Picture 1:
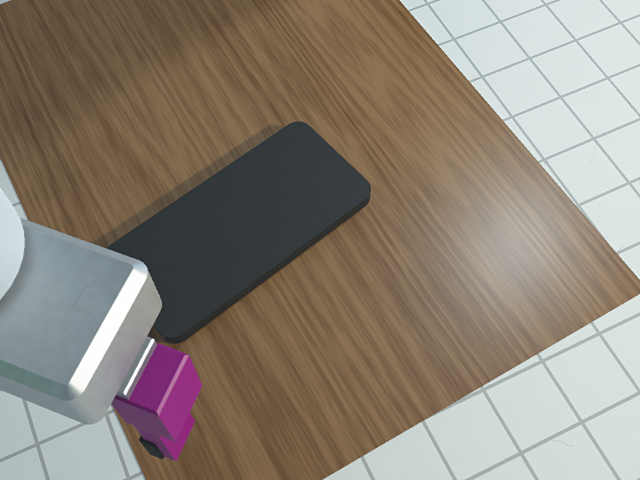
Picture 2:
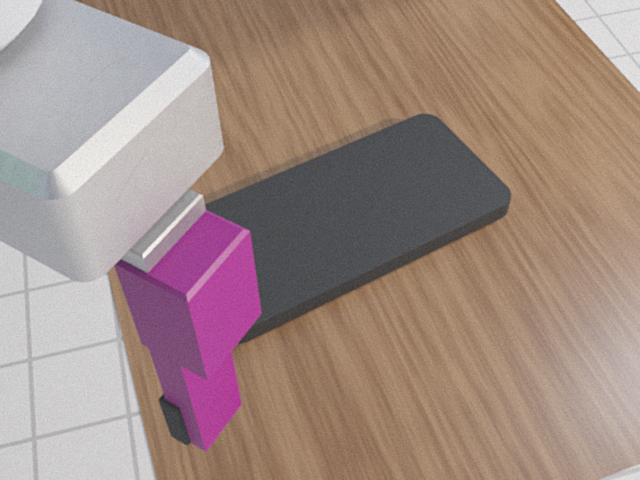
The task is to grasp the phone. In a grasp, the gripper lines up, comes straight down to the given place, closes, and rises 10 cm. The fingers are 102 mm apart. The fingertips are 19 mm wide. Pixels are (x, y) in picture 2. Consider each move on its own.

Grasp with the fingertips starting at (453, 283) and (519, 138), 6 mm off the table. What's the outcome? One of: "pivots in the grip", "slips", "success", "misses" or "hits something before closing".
slips

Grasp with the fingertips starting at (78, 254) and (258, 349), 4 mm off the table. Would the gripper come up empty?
Yes

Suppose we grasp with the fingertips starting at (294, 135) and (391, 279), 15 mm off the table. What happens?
The fingers miss it, and close on air.

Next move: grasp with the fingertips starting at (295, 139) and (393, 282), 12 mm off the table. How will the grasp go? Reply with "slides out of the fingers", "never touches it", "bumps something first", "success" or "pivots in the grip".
never touches it

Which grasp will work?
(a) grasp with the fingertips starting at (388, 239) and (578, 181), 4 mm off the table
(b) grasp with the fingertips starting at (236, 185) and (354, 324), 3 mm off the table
(b)

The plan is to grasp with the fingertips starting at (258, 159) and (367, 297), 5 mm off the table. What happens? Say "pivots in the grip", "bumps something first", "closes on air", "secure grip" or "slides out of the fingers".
secure grip

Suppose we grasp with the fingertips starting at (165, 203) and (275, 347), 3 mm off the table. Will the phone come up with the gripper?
Yes.

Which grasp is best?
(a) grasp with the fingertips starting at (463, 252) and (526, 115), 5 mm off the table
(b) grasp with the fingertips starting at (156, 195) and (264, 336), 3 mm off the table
(b)

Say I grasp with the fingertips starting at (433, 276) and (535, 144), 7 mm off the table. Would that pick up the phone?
No

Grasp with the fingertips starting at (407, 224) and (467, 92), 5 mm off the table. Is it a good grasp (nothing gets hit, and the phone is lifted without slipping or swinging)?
No
